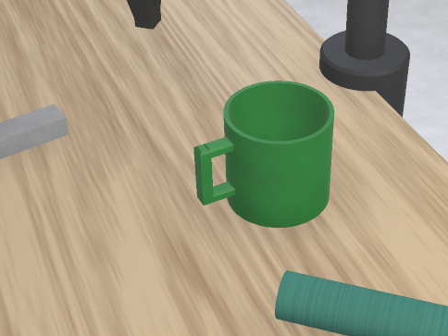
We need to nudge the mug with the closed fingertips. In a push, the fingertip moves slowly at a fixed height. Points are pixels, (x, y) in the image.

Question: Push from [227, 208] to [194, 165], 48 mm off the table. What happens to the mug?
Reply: It slides, and turns clockwise by about 25° (seen from above).
